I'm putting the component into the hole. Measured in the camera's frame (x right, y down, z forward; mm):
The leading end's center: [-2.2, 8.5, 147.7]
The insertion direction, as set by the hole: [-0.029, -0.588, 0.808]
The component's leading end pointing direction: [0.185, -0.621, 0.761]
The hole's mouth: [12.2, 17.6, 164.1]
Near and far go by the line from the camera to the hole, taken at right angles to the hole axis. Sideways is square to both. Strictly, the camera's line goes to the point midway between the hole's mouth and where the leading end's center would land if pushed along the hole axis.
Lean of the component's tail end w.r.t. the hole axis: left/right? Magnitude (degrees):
12.6 degrees left
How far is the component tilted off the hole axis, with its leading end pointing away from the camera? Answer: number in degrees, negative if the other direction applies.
-2.2
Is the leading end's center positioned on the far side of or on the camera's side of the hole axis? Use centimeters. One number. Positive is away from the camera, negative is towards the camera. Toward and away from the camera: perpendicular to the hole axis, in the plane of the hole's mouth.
-1.82
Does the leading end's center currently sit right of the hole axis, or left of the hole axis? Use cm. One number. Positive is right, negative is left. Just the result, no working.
-1.32
